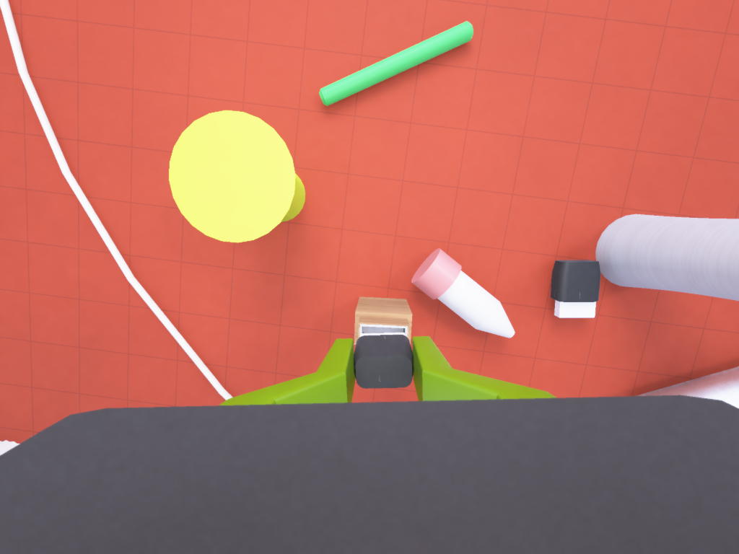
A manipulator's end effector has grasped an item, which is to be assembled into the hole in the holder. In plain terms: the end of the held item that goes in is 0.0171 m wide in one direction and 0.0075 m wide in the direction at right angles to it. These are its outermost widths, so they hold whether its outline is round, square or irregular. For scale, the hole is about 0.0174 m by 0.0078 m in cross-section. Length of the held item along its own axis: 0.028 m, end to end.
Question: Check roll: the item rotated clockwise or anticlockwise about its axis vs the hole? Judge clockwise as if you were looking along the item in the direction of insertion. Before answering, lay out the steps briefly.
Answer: Across its tip, its midline runs from (361, 342) to (404, 341)
Matched to the hole, that would run from (361, 340) to (404, 343)
So it's rolled about 5° anticlockwise
Final answer: Anticlockwise

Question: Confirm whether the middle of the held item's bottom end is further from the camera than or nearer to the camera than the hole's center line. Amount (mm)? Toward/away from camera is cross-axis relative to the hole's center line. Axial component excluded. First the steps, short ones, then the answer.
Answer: Tip at (382, 342), hole at (383, 336)
Gap along the axis ≈ 3.4 mm
Pushed straight in, it lands at (382, 339)
Its miss has a component of 2.7 px further from the camera
Scale that way ≈ 2.38 px/mm
Offset = 2.7 / 2.38 = 1.1 mm
Final answer: 1.1 mm further

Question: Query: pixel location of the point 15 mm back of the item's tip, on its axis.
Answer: (383, 356)

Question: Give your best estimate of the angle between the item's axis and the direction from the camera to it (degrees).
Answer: 19

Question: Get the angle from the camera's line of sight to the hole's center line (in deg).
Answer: 19

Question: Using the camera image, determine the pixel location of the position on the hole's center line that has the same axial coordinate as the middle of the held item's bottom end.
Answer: (383, 339)
